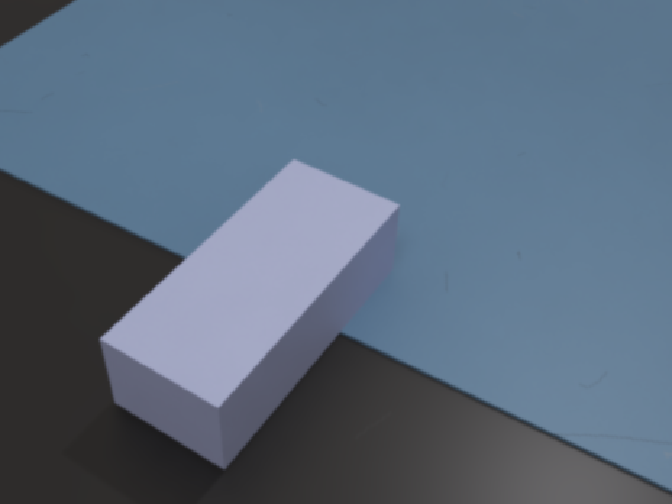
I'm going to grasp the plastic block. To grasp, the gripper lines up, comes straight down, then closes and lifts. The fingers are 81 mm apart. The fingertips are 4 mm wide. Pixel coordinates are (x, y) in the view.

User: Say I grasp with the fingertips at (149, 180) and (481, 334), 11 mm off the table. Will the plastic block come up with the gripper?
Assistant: Yes
